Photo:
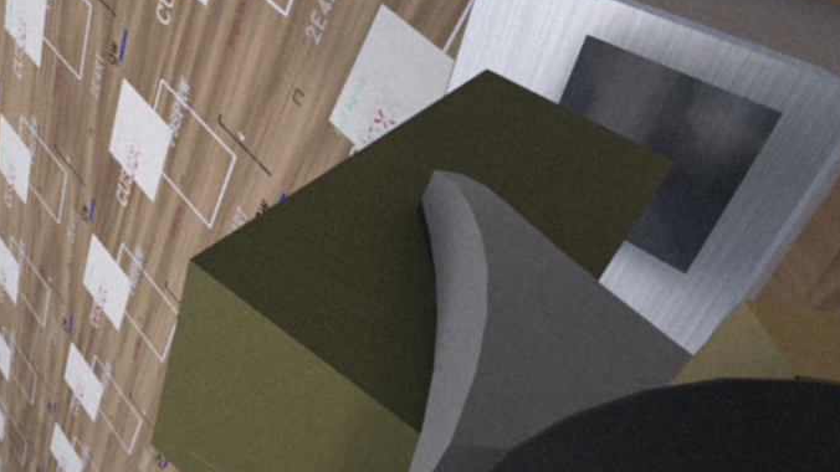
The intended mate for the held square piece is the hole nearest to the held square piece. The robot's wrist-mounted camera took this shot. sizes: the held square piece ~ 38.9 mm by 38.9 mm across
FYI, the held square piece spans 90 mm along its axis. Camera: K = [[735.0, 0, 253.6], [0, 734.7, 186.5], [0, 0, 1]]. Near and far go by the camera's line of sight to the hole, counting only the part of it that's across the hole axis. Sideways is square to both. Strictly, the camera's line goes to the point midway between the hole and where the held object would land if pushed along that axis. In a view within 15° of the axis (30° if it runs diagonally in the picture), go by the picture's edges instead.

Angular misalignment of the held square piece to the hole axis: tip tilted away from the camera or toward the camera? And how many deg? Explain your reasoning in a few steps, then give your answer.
Tip at (533, 190)
50 mm back along its center line: (424, 303)
If it were straight, that would be at (384, 278)
The difference has a component of 17.1 px toward the camera
At about 4.23 px/mm, that's 17.1 / 4.23 = 4.0 mm
Its tail end leans asin(4.0 / 50) = 5° that way, so its tip points away from the camera
Answer: away, 5 deg

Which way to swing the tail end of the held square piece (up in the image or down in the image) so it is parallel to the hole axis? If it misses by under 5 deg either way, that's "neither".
up

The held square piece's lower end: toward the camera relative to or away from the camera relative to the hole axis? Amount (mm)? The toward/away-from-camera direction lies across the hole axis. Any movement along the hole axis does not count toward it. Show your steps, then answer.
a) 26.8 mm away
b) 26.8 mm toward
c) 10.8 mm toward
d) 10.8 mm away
Tip at (533, 190), hole at (636, 154)
Gap along the axis ≈ 22.9 mm
Pushed straight in, it lands at (583, 160)
Its miss has a component of 46.4 px away from the camera
Scale that way ≈ 4.28 px/mm
Offset = 46.4 / 4.28 = 10.8 mm
Answer: d

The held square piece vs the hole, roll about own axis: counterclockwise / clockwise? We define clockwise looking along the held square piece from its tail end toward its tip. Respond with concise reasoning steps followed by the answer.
Across its tip, its midline runs from (452, 145) to (622, 239)
Matched to the hole, that would run from (450, 151) to (626, 233)
So it's rolled about 5° clockwise
Answer: clockwise

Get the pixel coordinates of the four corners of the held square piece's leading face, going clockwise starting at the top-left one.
(486, 68), (675, 161), (577, 306), (422, 212)

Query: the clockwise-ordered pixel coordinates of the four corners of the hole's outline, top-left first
(586, 33), (783, 113), (685, 274), (524, 184)

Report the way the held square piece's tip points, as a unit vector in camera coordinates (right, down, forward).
[0.62, -0.37, 0.69]
